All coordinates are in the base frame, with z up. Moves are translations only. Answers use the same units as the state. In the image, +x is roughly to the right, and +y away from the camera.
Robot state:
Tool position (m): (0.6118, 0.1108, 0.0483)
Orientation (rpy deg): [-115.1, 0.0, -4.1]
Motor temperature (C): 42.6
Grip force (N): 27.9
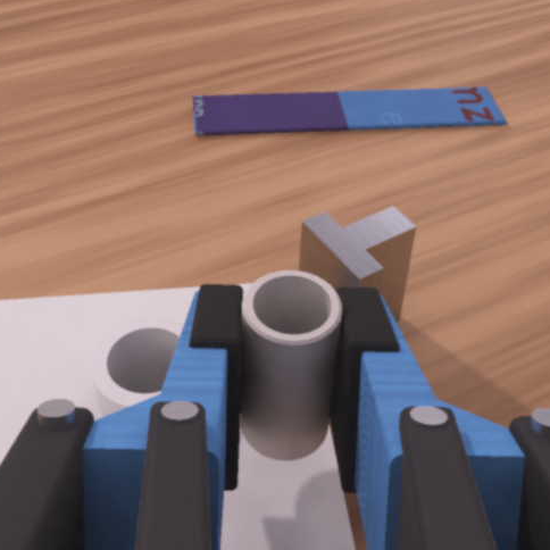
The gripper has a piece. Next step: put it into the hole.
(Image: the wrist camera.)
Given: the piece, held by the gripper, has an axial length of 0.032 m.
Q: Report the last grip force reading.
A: 27.9 N
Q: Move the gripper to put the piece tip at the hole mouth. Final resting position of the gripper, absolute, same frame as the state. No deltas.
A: (0.5858, 0.1281, 0.0463)
